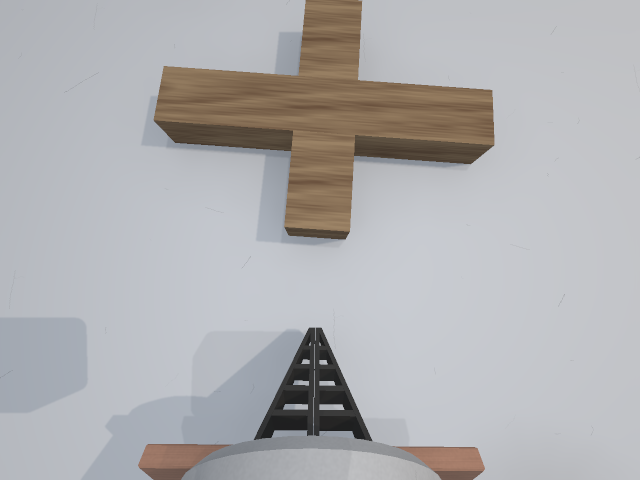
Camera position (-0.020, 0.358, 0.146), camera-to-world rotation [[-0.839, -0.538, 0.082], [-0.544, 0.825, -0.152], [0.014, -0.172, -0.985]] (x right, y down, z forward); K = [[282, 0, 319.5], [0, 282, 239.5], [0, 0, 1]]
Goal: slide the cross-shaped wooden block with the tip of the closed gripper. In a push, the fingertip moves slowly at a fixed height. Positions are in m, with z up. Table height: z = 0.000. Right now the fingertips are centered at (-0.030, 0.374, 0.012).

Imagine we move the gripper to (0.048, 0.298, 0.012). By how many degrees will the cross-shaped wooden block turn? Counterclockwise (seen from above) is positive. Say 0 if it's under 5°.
-28
